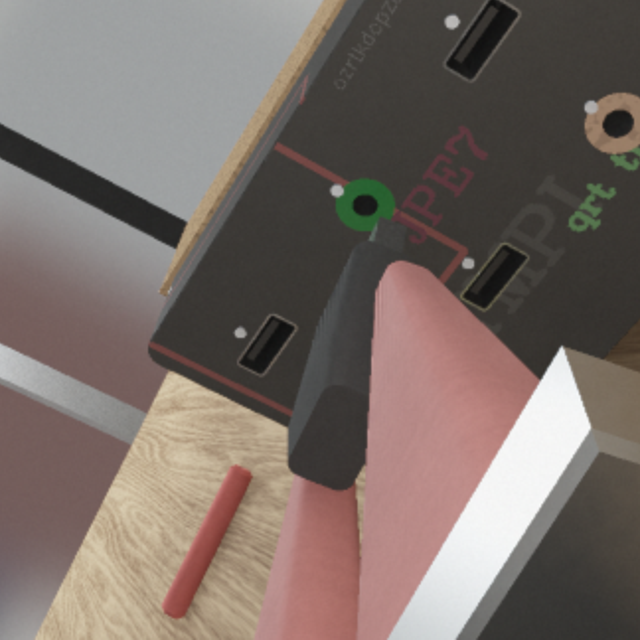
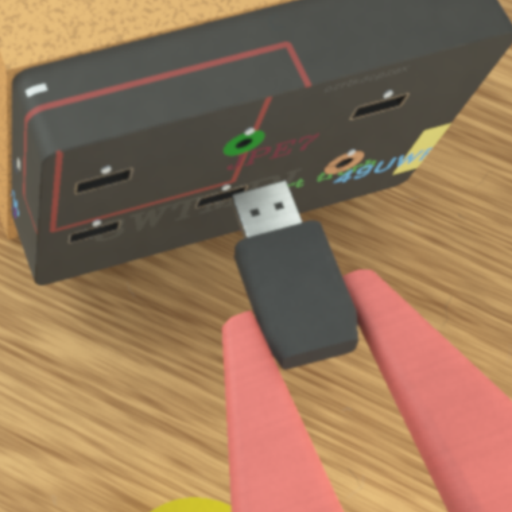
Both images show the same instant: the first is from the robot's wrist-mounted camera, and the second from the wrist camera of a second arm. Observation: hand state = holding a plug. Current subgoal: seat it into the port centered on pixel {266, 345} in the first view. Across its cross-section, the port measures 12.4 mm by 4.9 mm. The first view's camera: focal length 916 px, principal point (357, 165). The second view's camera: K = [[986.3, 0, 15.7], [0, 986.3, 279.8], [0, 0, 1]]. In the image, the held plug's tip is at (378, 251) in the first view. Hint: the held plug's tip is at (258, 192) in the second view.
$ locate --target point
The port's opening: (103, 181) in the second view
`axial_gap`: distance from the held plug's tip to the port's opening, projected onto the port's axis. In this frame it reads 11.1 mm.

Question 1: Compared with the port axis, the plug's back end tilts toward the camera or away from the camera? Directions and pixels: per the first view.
Away
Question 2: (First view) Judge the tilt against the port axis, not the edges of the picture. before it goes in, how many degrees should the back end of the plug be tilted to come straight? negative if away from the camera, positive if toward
+3°
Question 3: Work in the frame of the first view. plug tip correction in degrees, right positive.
-6
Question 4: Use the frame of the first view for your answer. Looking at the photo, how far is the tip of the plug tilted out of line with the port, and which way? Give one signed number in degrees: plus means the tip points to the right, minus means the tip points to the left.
6°
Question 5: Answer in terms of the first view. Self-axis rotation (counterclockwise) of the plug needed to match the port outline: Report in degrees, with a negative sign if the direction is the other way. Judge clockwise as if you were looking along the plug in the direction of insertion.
-10
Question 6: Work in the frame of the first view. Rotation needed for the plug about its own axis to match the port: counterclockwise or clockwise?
Clockwise
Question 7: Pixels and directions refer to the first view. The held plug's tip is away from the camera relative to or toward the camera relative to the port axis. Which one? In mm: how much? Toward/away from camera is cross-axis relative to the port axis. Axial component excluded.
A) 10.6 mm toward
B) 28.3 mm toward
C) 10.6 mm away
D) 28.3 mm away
B
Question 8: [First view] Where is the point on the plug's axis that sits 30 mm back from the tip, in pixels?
(350, 383)
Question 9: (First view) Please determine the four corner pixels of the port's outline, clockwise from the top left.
(271, 314), (296, 326), (262, 375), (237, 363)
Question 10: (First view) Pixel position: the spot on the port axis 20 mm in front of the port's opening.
(251, 423)
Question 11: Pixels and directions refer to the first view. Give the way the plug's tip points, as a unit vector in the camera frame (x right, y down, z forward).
[0.14, -0.46, 0.88]
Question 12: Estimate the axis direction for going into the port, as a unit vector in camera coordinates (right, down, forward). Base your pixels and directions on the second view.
[-0.29, -0.88, 0.37]
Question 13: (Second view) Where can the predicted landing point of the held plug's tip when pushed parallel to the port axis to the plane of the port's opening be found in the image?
(239, 150)
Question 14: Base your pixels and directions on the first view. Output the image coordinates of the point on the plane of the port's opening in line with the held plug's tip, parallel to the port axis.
(379, 216)
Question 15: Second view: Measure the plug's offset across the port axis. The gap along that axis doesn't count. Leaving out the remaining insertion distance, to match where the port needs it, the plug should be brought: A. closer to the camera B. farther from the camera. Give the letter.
A
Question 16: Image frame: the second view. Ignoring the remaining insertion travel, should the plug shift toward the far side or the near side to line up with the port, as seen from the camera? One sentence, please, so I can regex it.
It should shift toward the near side.
